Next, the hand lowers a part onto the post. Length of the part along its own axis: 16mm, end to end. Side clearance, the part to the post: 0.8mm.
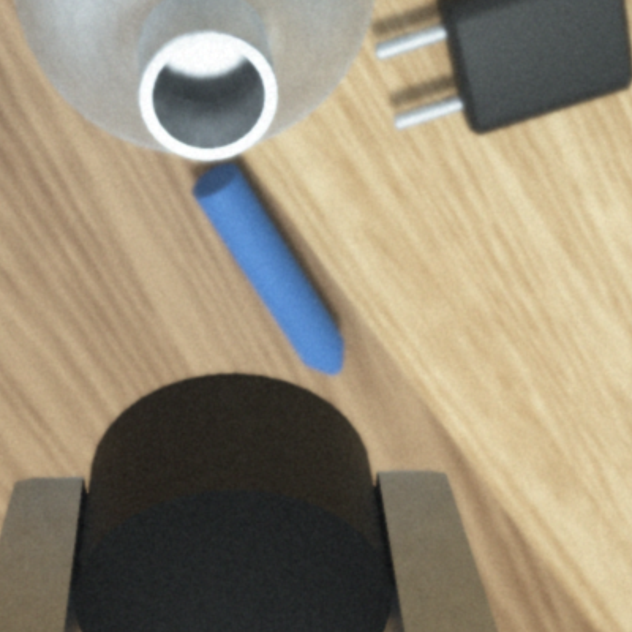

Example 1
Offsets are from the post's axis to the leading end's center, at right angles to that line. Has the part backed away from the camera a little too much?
Yes
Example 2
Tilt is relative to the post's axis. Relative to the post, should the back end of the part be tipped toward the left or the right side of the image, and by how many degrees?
Toward the right side, 3 degrees
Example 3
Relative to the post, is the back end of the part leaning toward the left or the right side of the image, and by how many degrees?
Toward the left side, 3 degrees
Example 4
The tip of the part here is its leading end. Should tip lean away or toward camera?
toward
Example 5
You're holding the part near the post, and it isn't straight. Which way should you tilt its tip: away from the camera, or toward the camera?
toward
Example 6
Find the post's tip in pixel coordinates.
(208, 98)
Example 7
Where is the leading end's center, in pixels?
(230, 483)
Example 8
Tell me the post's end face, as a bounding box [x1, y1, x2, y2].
[141, 34, 275, 158]
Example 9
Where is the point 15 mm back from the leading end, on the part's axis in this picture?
(233, 597)
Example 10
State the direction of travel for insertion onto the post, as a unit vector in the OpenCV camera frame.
[-0.06, -0.59, 0.81]
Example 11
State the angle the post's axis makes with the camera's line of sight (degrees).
25 deg
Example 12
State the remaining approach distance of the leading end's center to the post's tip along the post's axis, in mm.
81.1 mm
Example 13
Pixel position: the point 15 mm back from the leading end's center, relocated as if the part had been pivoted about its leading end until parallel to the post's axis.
(241, 599)
